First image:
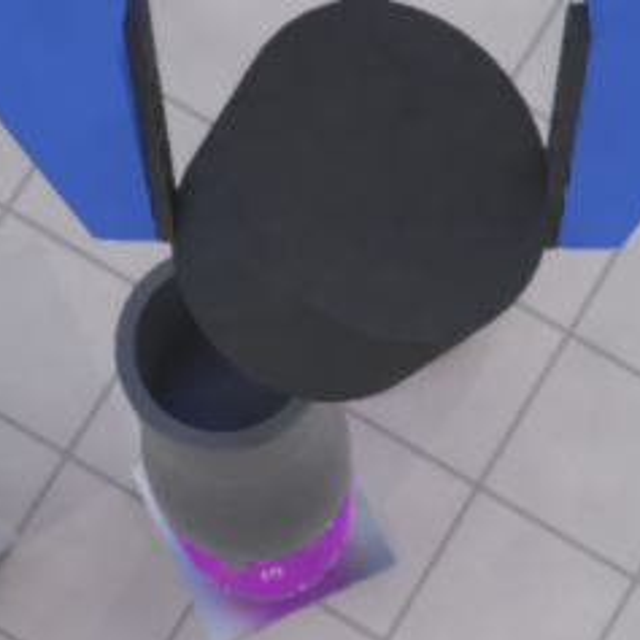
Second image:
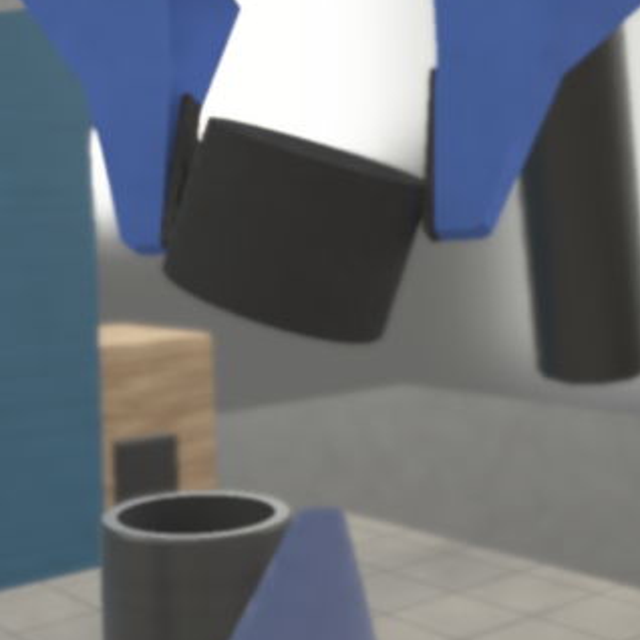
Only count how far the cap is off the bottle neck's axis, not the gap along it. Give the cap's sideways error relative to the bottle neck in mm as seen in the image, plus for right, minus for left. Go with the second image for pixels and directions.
+10.1 mm

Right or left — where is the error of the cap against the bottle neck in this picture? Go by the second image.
Right

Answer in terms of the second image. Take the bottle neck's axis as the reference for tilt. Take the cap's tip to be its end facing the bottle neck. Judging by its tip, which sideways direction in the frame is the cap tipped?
Left

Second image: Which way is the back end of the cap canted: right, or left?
It's canted right.

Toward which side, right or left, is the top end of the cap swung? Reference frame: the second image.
right

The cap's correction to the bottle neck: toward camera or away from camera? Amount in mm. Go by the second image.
Away from camera, 4.2 mm.

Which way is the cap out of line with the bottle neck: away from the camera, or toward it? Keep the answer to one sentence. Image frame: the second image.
It is out of line toward the camera.

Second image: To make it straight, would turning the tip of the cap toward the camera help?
Yes
